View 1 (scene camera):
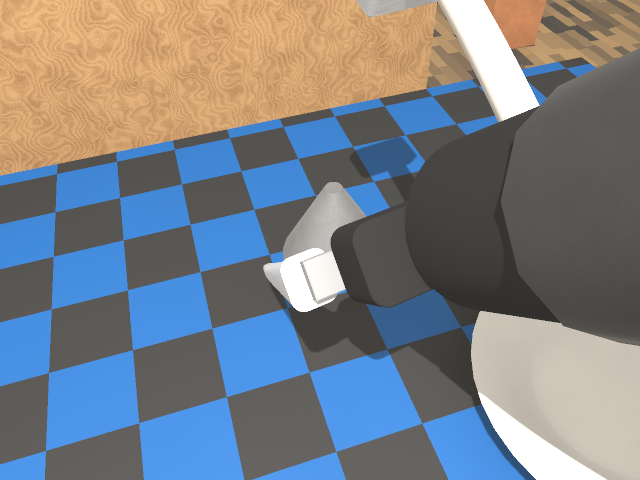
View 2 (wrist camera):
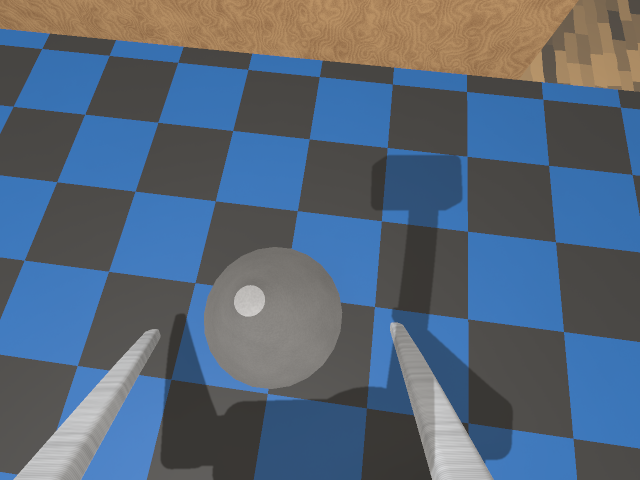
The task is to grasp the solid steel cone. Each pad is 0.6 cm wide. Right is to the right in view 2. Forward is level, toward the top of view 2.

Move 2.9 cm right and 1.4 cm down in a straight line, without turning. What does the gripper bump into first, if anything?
The solid steel cone
